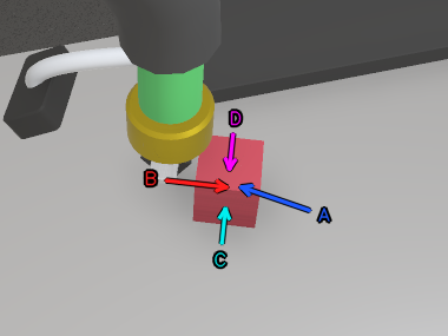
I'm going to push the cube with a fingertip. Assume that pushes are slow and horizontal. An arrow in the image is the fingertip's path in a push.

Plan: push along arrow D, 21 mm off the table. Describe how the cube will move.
It slides along with almost no turn.
